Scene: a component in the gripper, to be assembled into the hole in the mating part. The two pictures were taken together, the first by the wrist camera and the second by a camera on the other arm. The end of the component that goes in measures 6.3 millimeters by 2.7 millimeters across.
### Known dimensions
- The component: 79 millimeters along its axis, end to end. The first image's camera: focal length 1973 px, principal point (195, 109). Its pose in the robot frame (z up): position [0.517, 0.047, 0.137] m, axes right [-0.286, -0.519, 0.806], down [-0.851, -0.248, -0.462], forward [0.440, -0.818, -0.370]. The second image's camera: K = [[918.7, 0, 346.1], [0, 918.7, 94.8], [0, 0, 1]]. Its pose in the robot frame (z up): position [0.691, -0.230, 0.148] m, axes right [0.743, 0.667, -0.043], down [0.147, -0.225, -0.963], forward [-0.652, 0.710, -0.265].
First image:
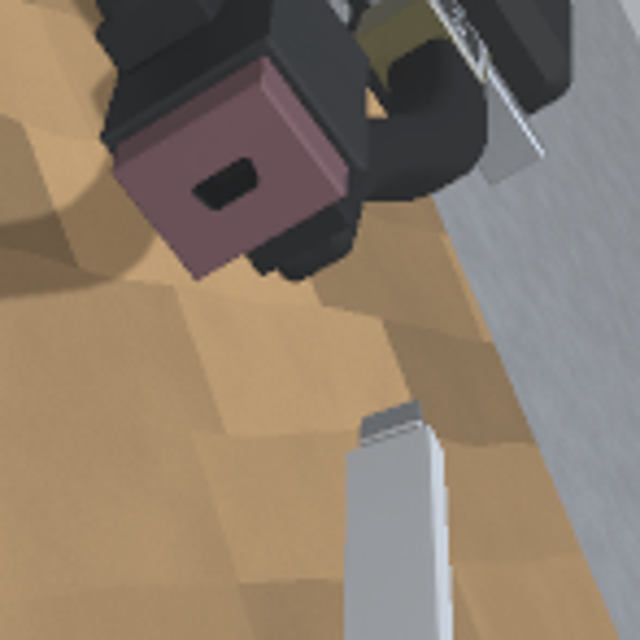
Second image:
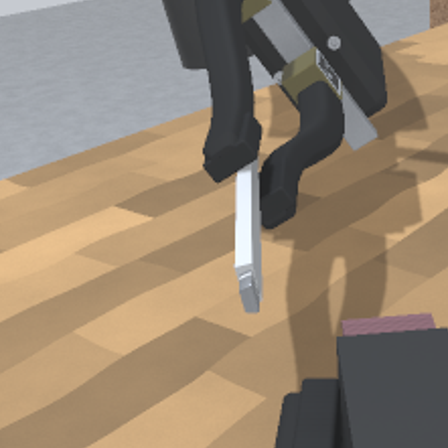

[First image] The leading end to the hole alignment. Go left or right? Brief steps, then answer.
Leading end at (394, 418), hole at (227, 185)
Gap along the axis ≈ 15.9 mm
Pushed straight in, it lands at (393, 332)
Its miss has a component of 175.0 px right
Scale that way ≈ 9.64 px/mm
Offset = 175.0 / 9.64 = 18.2 mm
Answer: Left
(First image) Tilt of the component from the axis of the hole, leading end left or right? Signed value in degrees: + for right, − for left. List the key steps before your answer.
Leading end at (394, 418)
20 mm back along its center line: (396, 546)
If it were straight, that would be at (395, 546)
The difference has a component of 1.3 px right
At about 11.29 px/mm, that's 1.3 / 11.29 = 0.1 mm
Its back end leans asin(0.1 / 20) = 0° that way
Answer: 0
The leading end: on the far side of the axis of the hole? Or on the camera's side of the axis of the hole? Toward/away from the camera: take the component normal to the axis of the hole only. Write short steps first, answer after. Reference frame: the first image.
The first image: leading end at (394, 418), hole at (227, 185)
The second image: leading end at (248, 300), hole at (387, 362)
Let g be the gap along the axis, d the offset away from the first image's camera, and s the offset to the right in the first image
s ≈ 18.2 mm
In the first image it looks 19.9 mm out along the axis: 0.47 g + 0.88 d - 0.09 s = 19.9
In the second image it looks 16.6 mm out along the axis: 0.59 g - 0.37 d + 0.72 s = 16.6
Solving: g = 15.9 mm, d = 16.0 mm
Answer: Far side
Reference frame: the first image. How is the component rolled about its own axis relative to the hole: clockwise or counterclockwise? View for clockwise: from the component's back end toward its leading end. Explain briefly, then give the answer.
Across its leading end, its midline runs from (365, 428) to (423, 408)
Matched to the hole, that would run from (368, 432) to (420, 404)
So it's rolled about 10° clockwise
Answer: Clockwise
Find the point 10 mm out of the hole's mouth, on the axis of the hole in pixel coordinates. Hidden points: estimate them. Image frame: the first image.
(220, 233)
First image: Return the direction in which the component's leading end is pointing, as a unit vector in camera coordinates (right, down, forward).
[0.08, -0.43, 0.90]
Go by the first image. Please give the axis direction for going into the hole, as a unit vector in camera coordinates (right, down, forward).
[0.09, -0.43, 0.90]
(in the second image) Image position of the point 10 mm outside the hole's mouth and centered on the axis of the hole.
(379, 329)
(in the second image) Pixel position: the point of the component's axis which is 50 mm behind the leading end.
(248, 187)
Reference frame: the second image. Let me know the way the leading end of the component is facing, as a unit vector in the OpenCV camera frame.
[0.10, 0.33, -0.94]
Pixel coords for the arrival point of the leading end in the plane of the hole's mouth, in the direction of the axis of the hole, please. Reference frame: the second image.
(248, 350)
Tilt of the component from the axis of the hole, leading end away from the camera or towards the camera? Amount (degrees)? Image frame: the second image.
0°
